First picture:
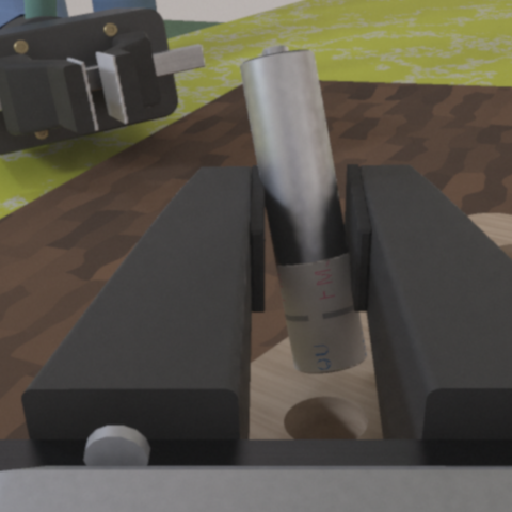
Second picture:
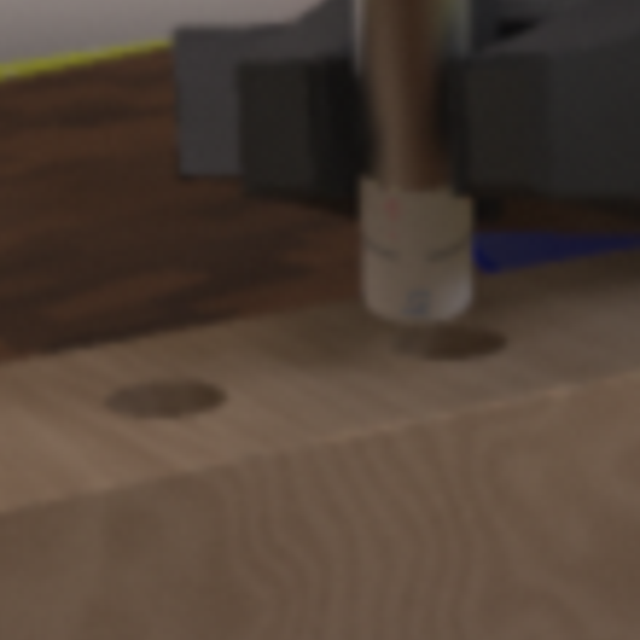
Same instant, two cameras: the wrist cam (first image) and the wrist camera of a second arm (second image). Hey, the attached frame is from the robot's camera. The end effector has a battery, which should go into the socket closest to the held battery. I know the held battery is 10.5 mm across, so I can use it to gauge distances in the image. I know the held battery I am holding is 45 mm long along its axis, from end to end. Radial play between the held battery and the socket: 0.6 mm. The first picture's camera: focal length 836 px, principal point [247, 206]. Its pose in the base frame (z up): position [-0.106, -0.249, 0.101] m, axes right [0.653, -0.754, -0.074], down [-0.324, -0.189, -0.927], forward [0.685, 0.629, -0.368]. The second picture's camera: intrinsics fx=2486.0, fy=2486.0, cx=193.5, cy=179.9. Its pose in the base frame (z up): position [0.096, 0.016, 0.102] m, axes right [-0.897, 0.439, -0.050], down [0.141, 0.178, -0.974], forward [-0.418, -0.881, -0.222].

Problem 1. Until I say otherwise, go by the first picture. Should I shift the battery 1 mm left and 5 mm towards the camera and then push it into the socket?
No. Swing the battery's rear end 7 degrees right and 18 degrees towards the camera, pivoting on its tip. Then make that move, and push it straight in.
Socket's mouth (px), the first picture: [325, 420]
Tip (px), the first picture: [331, 363]
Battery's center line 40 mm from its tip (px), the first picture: [281, 85]
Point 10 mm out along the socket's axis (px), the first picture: [322, 359]
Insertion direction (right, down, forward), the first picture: [0.07, 0.93, 0.37]
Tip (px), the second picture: [418, 295]
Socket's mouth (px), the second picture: [448, 343]
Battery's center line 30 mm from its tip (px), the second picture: [411, 27]
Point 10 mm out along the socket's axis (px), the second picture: [446, 246]
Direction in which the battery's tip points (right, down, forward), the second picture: [0.07, 0.85, 0.53]
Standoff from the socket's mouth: 6 mm
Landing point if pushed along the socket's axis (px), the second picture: [420, 356]
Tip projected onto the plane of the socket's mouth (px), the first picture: [332, 400]
